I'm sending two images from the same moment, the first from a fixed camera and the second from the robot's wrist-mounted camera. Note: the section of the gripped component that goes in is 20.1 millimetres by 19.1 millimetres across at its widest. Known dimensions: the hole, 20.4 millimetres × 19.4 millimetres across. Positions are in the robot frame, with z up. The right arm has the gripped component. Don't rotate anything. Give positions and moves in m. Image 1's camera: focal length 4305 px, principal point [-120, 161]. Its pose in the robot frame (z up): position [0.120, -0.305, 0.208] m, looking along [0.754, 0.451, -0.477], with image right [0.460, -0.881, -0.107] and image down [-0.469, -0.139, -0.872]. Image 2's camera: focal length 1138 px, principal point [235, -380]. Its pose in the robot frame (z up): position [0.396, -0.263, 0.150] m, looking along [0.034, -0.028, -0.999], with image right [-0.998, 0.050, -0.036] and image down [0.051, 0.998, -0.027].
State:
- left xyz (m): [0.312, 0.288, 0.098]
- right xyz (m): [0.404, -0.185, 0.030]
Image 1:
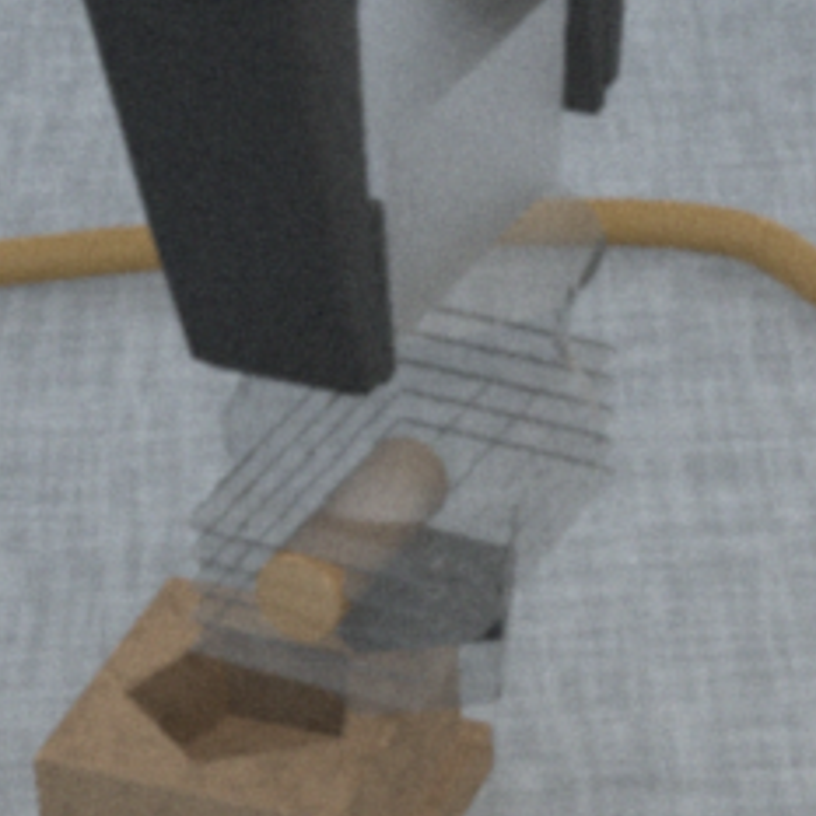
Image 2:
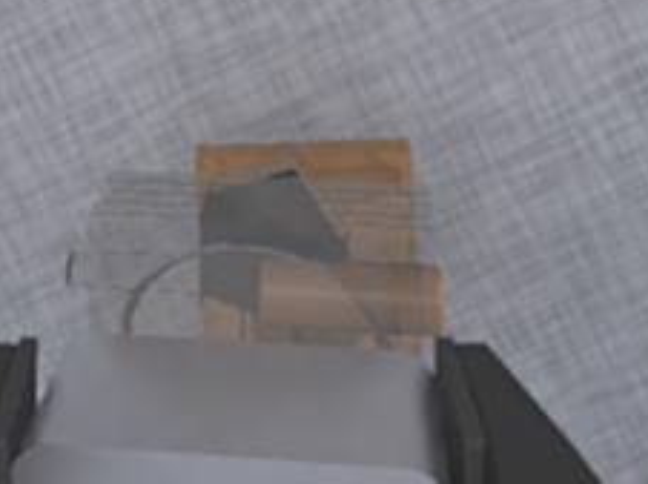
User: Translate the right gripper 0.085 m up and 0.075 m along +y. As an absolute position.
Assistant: [0.404, -0.110, 0.115]
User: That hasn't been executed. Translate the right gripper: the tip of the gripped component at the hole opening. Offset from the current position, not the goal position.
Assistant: [-0.005, 0.013, -0.003]
